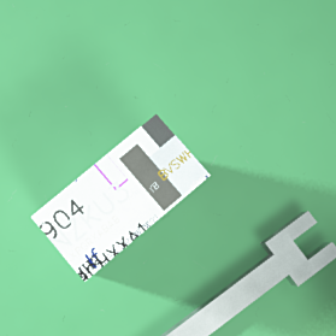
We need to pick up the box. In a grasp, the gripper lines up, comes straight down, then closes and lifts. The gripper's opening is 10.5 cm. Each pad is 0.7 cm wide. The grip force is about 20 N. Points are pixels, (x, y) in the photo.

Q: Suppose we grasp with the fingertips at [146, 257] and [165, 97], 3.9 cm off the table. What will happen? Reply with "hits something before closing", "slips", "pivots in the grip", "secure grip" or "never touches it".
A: slips
